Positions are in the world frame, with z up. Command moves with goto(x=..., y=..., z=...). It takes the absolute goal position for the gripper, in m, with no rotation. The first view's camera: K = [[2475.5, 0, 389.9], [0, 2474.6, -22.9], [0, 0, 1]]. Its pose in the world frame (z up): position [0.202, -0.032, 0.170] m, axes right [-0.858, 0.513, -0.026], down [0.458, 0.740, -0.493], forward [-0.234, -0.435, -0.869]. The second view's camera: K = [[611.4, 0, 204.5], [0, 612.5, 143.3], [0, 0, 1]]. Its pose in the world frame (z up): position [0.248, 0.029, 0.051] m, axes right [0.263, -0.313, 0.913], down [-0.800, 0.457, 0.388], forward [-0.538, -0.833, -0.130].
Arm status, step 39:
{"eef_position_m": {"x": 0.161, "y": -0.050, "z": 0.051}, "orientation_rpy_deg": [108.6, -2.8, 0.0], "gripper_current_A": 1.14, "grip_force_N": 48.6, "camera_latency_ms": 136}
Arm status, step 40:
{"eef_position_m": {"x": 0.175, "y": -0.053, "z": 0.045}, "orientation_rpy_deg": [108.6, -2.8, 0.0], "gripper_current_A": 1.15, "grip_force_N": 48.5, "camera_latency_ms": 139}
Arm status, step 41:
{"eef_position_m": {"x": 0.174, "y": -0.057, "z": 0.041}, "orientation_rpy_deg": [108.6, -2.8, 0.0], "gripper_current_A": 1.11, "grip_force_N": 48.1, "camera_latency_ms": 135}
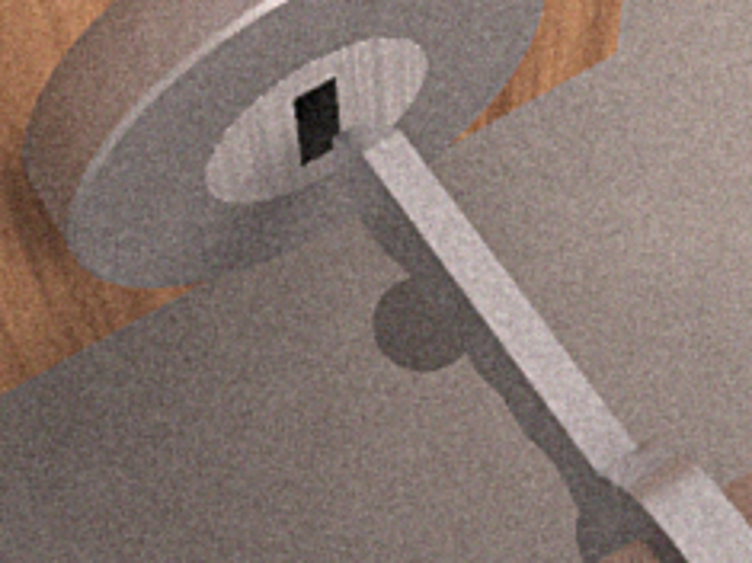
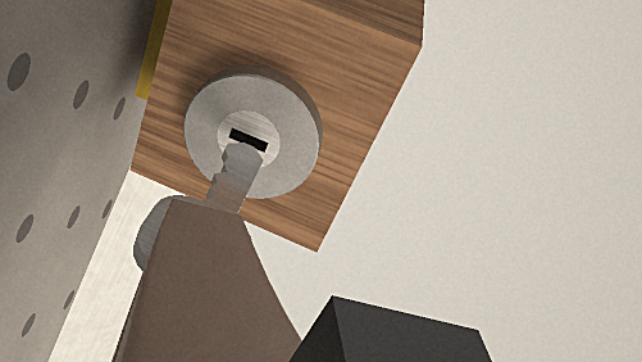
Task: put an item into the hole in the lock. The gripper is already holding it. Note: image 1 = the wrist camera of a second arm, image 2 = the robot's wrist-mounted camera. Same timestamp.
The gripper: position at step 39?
{"x": 0.161, "y": -0.050, "z": 0.051}

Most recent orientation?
[108.6, -2.8, 0.0]

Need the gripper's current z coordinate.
0.041

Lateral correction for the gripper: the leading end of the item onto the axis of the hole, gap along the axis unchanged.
goto(x=0.175, y=-0.057, z=0.040)
